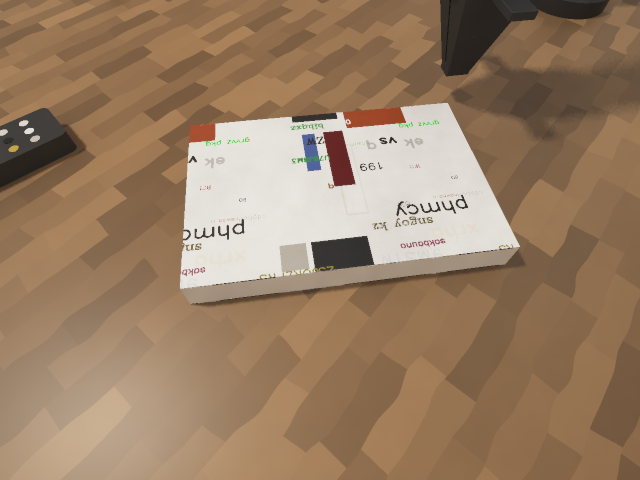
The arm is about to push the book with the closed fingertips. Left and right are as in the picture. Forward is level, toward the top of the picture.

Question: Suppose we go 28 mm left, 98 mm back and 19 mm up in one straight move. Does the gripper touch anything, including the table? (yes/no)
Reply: no
